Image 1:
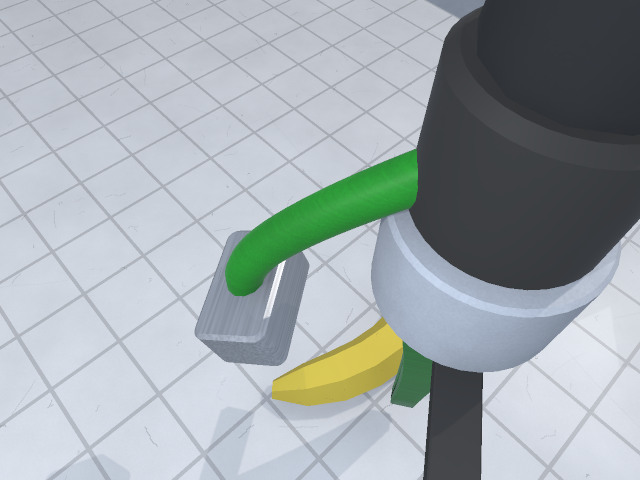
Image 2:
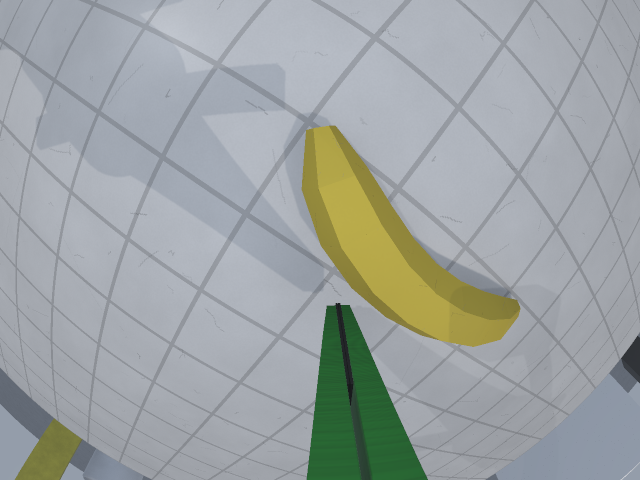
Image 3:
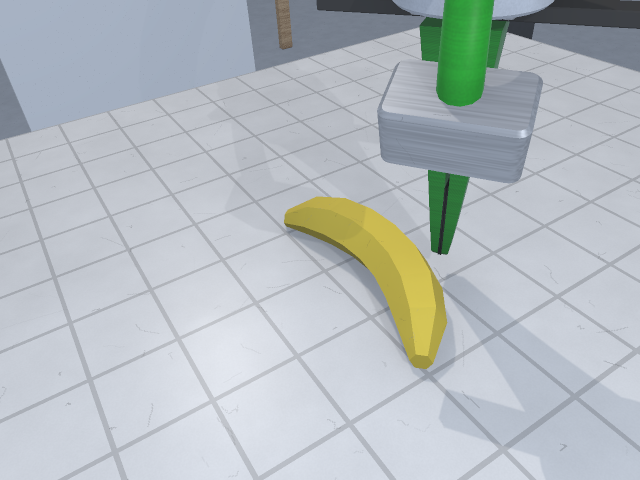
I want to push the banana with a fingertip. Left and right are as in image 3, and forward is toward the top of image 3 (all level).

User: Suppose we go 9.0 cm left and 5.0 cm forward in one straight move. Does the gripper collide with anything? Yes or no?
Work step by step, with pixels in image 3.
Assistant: Path of the gripper's tip: (441, 248) to (284, 204)
Height above the table: 1.4 cm to 1.4 cm
After 1.2 cm, a finger hits the banana at (410, 244).
Answer: Yes
